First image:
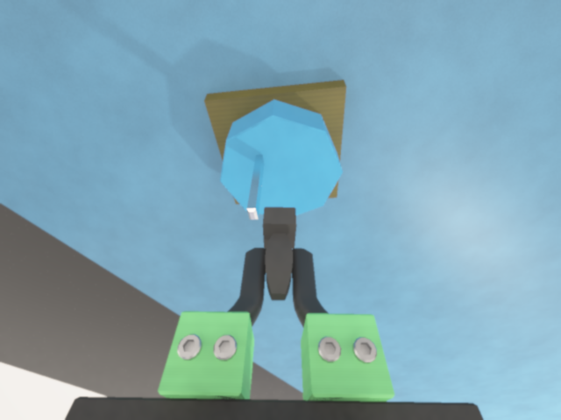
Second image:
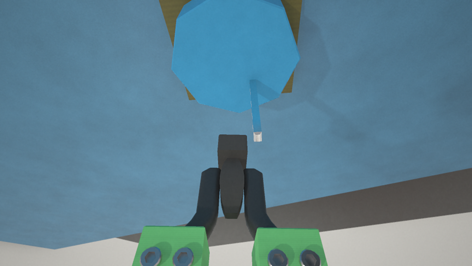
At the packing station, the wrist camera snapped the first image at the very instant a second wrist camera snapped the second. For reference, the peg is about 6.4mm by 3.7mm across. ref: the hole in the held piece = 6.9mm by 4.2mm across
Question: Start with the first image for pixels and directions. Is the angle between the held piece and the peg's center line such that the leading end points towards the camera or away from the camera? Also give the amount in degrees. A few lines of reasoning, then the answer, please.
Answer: If it were straight, the held piece would be seen about 46° from end-on
It's seen about 47° from end-on
Its back end leans 47 - 46 = 1° away from the camera, so its leading end points towards the camera
So: towards, 1°

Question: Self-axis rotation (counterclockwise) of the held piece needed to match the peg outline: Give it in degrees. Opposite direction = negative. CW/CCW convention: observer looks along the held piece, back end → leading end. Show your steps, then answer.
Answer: Across its leading end, its midline runs from [264, 219] to [294, 220]
Matched to the peg, that would run from [264, 220] to [294, 218]
So it's rolled about 6° clockwise
So: 6

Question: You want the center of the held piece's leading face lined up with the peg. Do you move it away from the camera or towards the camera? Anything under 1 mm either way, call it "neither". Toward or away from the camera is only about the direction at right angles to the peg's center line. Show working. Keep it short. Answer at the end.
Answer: The first image: leading end at [279, 219], peg at [252, 215]
The second image: leading end at [232, 145], peg at [257, 138]
Let g be the gap along the axis, d the offset away from the first image's camera, and s the offset to the right in the first image
s ≈ 11.3 mm
In the first image it looks 0.2 mm out along the axis: 0.71 g + 0.7 d - 0.06 s = 0.2
In the second image it looks 2.4 mm out along the axis: 0.74 g - 0.66 d - 0.16 s = 2.4
Solving: g = 3.6 mm, d = -2.4 mm
So: away
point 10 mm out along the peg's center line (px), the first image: [249, 233]
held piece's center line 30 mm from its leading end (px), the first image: [278, 289]
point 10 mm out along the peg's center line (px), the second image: [259, 155]
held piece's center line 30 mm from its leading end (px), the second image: [231, 209]
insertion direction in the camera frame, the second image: [0.01, -0.72, 0.69]
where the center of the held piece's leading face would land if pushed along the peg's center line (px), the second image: [232, 139]
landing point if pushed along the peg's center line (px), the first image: [279, 213]
